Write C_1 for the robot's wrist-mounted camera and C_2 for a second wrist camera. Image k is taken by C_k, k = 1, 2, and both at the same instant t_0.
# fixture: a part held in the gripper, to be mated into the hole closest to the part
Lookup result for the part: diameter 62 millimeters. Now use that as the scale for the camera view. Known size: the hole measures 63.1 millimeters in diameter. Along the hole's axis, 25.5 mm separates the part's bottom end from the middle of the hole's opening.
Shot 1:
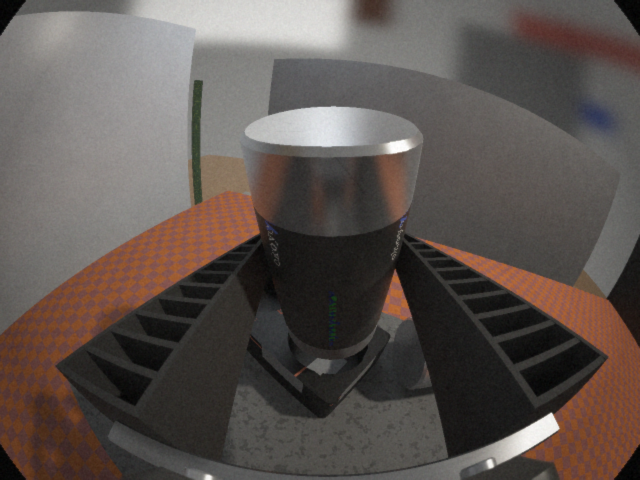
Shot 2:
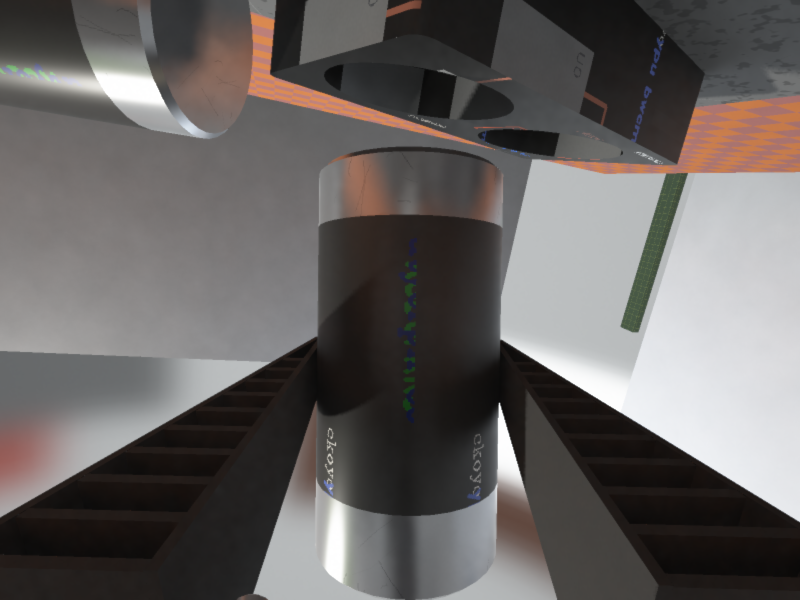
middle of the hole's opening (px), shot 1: (328, 338)
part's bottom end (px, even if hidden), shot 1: (331, 319)
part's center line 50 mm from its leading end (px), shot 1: (332, 272)
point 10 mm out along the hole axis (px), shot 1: (330, 330)
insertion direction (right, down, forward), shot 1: [-0.12, 0.86, 0.49]
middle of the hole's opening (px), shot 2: (418, 96)
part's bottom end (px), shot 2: (410, 175)
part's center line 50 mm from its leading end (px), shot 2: (408, 320)
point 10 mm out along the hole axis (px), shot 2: (413, 127)
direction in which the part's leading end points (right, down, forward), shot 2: [0.01, -1.00, -0.02]
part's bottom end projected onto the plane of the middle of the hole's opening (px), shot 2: (424, 95)
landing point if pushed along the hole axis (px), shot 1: (326, 340)
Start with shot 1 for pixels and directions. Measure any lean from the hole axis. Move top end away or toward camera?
away
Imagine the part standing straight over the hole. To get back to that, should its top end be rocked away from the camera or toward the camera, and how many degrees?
Away from the camera, 13.8 degrees.
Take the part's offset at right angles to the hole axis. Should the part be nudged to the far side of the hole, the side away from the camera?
Yes
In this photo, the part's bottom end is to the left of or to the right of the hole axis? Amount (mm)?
left, 1.3 mm
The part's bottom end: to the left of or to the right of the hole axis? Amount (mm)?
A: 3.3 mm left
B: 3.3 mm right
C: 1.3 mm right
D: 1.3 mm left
D
